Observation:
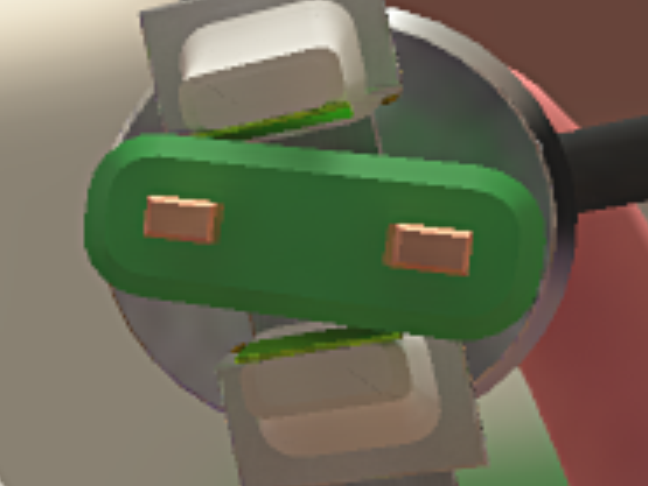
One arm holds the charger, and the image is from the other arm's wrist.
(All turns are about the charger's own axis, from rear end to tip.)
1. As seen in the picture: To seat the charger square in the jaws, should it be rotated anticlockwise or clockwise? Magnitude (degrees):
19 deg anticlockwise
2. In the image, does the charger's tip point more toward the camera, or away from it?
toward
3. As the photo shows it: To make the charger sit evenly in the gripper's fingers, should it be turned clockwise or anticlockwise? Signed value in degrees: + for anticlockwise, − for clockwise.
19
